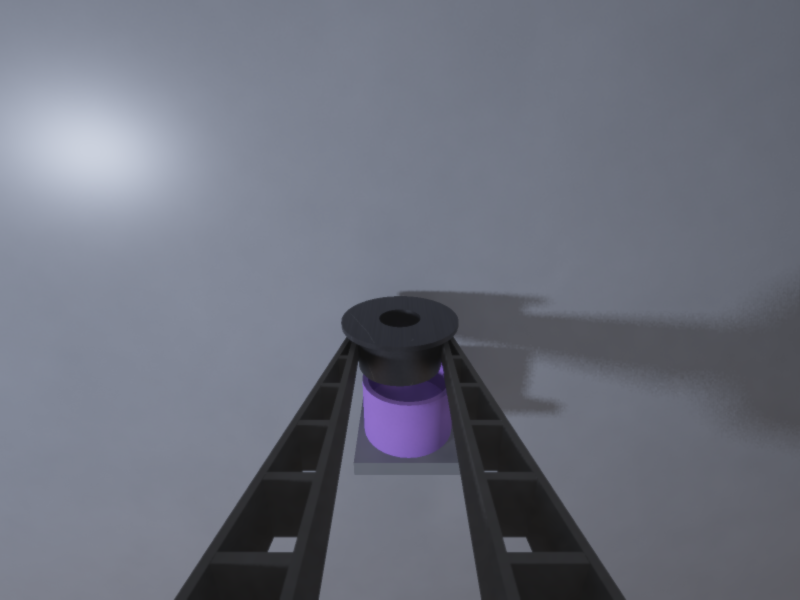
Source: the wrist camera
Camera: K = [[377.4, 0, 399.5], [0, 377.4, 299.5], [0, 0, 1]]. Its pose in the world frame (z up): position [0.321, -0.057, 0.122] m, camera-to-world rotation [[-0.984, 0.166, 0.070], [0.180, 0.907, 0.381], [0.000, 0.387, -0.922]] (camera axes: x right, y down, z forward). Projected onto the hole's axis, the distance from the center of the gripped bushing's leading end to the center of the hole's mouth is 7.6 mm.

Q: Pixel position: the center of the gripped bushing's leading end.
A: (400, 361)

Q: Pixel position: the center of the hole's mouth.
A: (408, 376)

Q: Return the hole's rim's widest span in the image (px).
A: 81

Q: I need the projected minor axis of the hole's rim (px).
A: 46

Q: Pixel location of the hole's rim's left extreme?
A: (368, 376)

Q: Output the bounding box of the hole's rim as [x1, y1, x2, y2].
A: [367, 355, 448, 401]

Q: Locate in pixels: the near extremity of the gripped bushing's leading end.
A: (399, 386)

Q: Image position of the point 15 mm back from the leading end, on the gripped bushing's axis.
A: (399, 329)

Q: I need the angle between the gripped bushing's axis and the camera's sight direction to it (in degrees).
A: 58

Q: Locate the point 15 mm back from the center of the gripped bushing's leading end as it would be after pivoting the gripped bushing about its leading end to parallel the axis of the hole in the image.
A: (400, 329)

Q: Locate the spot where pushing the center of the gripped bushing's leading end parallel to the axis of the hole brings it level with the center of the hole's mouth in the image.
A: (400, 377)

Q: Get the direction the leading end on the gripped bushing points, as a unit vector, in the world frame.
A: [0.18, 0.98, 0.00]

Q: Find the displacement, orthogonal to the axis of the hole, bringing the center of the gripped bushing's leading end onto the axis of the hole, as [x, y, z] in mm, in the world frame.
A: [-3.4, 0.6, -0.9]

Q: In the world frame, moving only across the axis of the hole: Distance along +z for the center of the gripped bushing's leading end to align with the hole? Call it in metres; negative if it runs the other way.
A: -0.0009

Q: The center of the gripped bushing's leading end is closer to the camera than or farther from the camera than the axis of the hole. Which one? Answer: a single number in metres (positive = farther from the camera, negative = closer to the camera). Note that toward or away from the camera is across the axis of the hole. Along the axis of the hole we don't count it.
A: -0.0009

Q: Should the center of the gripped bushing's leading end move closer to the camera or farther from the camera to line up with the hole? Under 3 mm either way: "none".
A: none

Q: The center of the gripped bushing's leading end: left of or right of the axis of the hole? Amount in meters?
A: 0.0035 m left

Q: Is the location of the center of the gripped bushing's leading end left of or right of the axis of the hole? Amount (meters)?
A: 0.0035 m left

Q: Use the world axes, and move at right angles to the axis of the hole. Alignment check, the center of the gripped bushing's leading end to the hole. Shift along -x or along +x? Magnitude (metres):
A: 0.0034 m -x

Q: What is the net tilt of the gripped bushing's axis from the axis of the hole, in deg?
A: 0
